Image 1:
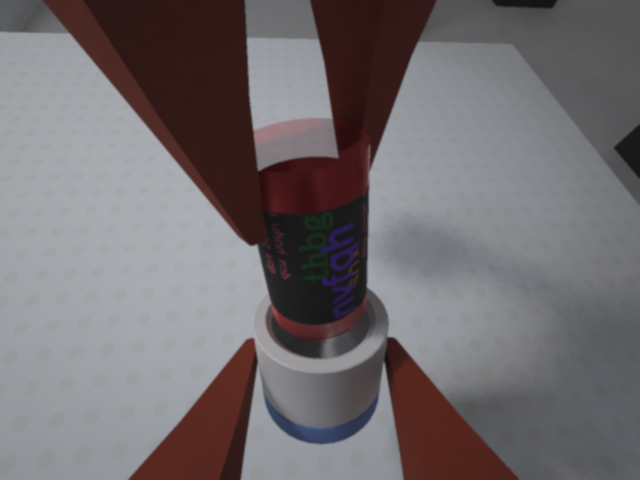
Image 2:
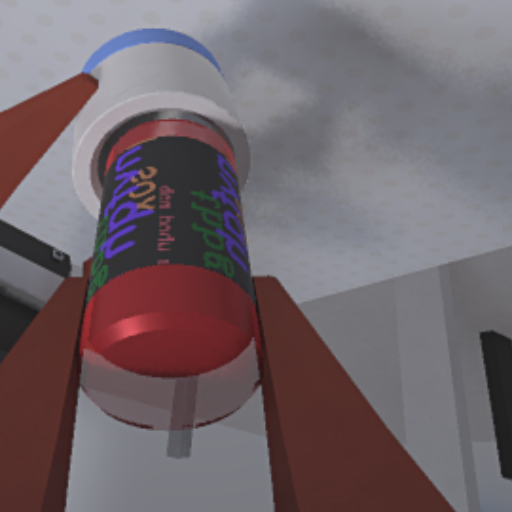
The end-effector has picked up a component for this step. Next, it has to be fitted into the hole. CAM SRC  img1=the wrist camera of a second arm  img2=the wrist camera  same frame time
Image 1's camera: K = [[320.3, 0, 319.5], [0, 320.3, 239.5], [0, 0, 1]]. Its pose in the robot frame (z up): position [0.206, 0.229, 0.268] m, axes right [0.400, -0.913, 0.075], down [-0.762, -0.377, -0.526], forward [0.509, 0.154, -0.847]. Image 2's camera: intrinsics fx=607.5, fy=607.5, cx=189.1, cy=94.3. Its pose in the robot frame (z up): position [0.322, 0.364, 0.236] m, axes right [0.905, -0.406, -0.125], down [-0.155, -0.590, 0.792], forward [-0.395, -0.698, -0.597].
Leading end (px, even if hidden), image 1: [319, 303]
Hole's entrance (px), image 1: [320, 314]
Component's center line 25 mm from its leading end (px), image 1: [314, 251]
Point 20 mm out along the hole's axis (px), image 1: [320, 270]
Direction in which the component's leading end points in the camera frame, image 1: [0.07, 0.80, 0.60]
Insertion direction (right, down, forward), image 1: [0.01, 0.86, 0.51]
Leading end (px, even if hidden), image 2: [171, 167]
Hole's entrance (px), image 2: [163, 170]
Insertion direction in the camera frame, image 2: [-0.14, -0.49, 0.86]
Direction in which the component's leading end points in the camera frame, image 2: [-0.02, -0.52, 0.85]
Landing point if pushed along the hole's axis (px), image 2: [170, 162]
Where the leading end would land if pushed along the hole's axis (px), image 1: [319, 308]
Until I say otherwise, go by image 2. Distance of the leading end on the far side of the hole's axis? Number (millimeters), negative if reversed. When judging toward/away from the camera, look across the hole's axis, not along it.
-2.2
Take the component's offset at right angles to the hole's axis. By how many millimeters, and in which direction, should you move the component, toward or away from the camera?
2.2 mm away from the camera
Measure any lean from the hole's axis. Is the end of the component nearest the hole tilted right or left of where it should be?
right
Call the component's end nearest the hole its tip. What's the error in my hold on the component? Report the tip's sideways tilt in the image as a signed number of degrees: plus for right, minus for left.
6.7°
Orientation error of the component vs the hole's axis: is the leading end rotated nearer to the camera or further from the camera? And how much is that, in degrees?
Nearer, 0.8°
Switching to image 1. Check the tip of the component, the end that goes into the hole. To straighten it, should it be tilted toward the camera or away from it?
Toward the camera
